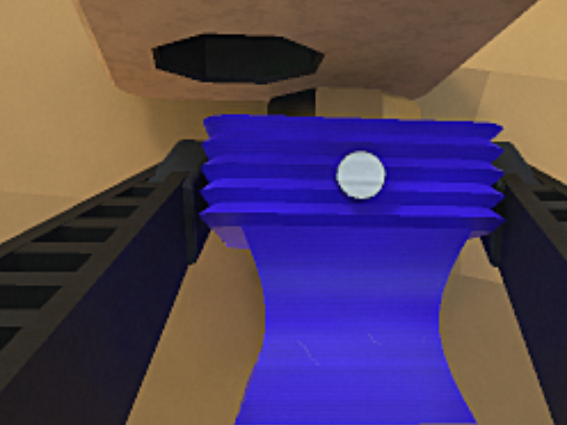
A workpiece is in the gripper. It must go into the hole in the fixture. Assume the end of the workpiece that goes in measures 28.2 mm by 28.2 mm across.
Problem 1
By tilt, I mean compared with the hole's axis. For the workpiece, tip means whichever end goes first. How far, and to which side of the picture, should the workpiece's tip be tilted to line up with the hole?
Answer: 2° to the left

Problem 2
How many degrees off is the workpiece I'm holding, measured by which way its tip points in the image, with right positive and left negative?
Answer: 2°

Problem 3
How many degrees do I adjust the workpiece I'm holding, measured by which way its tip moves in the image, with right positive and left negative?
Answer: -2°

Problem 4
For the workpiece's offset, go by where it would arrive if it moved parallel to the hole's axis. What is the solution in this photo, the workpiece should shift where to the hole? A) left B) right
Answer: A

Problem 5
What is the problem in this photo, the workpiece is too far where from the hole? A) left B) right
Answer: B
